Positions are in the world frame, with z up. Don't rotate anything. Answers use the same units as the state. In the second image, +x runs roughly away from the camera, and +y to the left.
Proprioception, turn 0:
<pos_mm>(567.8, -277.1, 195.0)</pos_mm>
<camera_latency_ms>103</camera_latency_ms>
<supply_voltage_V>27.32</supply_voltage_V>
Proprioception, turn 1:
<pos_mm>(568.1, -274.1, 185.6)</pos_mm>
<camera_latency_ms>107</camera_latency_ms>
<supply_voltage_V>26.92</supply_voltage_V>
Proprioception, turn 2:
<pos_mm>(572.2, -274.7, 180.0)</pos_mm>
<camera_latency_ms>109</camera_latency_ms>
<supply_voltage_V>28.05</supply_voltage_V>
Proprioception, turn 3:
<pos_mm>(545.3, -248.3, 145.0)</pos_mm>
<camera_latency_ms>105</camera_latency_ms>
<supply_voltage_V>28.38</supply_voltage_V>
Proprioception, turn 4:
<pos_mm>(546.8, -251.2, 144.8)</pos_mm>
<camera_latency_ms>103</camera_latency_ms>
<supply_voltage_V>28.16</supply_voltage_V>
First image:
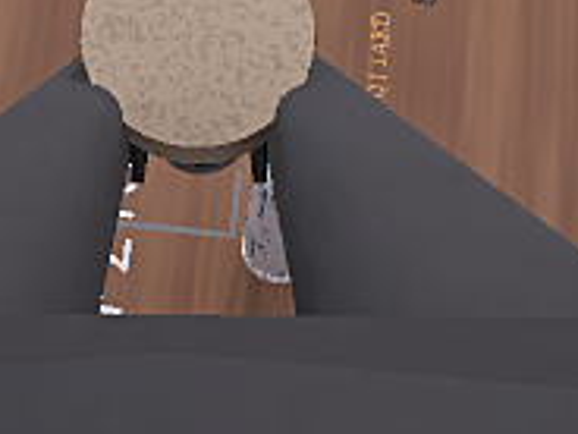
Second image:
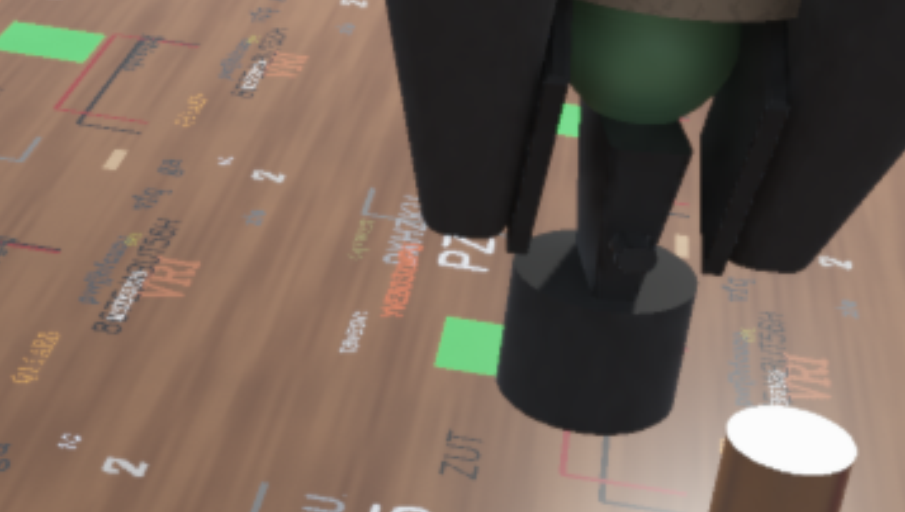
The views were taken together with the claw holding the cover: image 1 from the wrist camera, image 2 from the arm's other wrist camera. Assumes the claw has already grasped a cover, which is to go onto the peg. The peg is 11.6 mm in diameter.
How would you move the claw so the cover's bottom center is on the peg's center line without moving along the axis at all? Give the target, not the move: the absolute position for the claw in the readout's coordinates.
(547.4, -270.4, 144.8)
